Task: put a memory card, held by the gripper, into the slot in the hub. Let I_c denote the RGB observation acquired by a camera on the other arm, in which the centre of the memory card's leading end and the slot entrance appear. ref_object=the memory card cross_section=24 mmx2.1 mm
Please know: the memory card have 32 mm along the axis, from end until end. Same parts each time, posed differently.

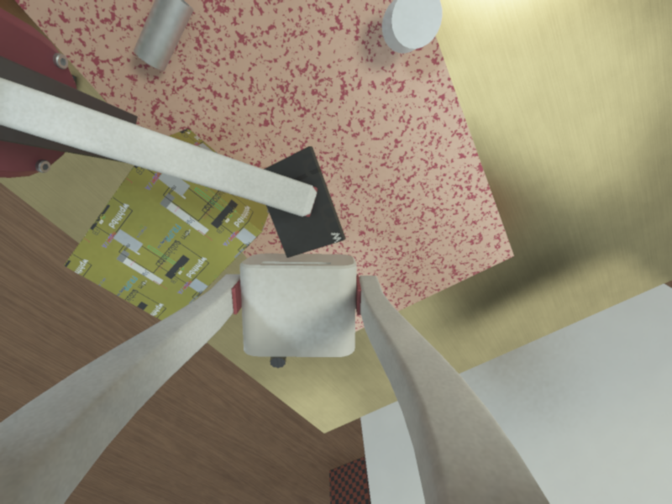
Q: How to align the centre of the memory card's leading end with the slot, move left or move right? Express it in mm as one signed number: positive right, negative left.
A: -7

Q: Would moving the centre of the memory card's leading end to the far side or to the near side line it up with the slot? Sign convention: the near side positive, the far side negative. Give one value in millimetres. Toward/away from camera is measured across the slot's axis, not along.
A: -3

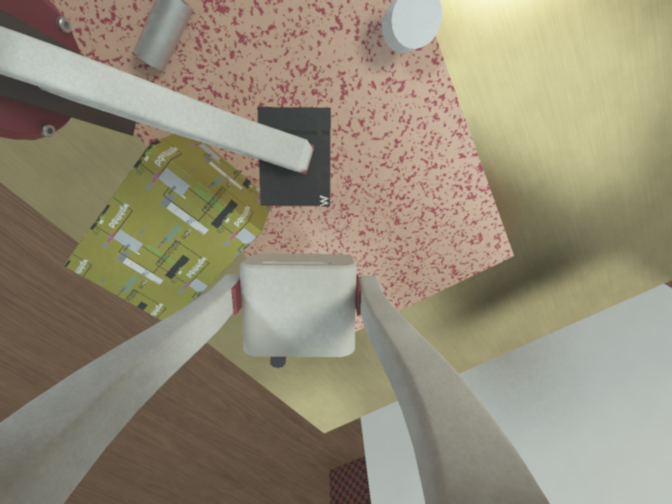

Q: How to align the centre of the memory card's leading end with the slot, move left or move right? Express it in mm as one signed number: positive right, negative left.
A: 0

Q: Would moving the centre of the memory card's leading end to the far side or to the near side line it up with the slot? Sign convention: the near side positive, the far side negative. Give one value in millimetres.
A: 0

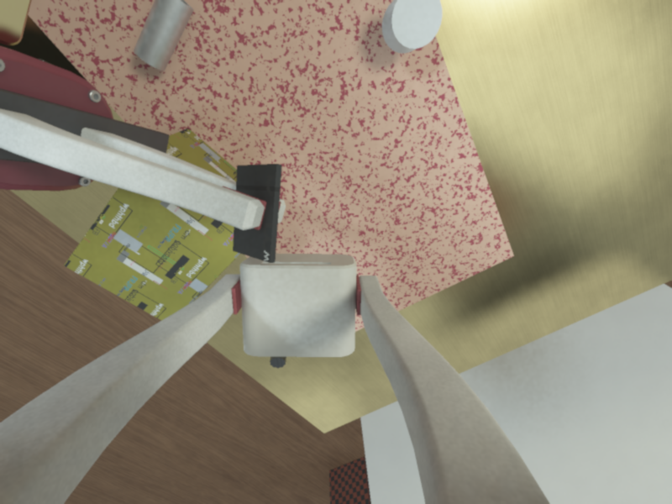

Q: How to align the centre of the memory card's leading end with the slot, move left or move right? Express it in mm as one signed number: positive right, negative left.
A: 15

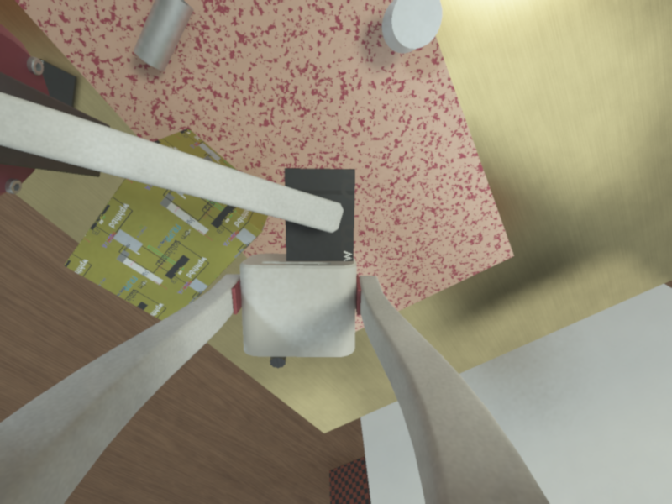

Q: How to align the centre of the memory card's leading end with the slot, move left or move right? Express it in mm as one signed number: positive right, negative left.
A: -8
